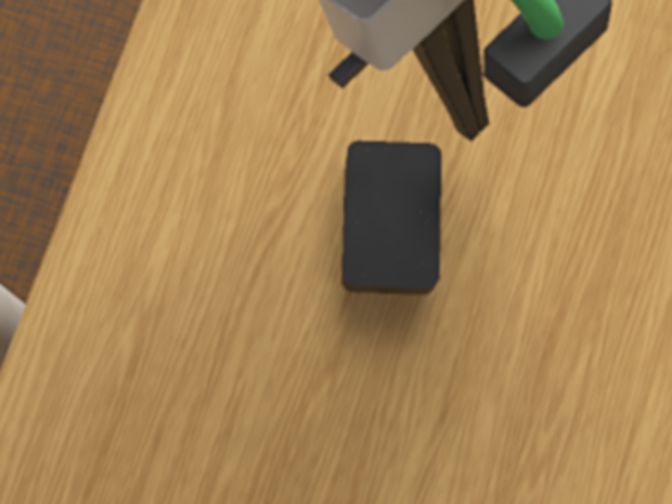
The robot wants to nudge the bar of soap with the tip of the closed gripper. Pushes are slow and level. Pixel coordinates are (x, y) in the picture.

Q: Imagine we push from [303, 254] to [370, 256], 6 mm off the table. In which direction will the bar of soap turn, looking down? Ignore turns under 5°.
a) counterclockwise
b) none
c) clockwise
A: a

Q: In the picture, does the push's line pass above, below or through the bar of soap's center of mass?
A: Below it

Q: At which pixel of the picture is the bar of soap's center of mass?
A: [391, 217]
